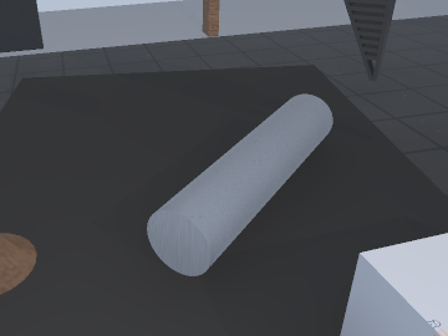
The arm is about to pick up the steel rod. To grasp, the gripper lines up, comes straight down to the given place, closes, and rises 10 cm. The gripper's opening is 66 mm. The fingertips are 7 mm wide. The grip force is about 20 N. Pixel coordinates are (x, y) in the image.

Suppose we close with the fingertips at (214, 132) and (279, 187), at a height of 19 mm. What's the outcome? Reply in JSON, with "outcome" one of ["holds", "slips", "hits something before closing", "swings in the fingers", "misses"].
{"outcome": "slips"}
